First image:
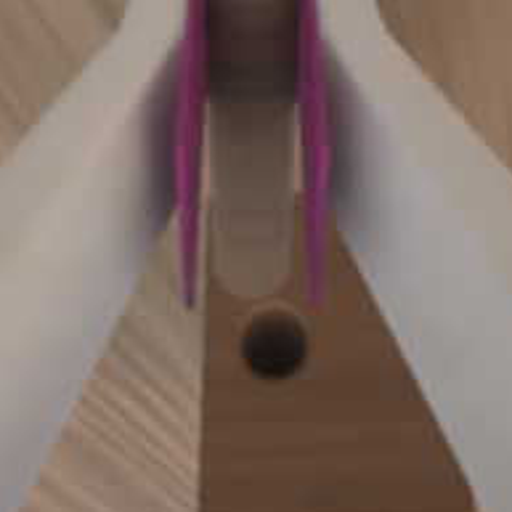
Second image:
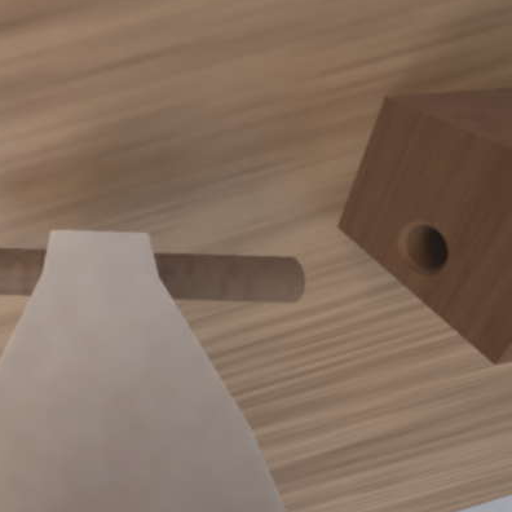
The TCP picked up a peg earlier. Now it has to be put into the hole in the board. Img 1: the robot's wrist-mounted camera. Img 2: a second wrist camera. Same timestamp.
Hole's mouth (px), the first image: (273, 340)
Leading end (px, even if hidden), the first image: (252, 265)
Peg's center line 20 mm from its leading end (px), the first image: (252, 172)
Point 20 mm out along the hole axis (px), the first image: (269, 291)
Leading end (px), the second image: (294, 279)
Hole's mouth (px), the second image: (421, 248)
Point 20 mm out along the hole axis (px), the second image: (349, 257)
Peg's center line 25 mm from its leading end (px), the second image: (189, 276)
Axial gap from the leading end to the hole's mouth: 36 mm
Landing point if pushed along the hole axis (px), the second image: (427, 261)
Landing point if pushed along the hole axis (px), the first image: (262, 358)

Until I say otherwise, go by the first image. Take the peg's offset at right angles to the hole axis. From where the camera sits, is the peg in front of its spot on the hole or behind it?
in front

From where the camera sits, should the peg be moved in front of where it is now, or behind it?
behind

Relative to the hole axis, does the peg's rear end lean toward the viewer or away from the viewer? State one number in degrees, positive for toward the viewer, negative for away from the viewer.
-10

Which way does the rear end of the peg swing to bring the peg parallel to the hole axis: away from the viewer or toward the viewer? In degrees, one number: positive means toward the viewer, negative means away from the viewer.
10

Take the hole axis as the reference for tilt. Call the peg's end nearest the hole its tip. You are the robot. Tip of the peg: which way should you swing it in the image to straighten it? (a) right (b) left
a

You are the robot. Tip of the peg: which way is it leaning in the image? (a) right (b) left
b

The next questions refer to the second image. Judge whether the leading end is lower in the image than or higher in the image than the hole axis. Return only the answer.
Lower
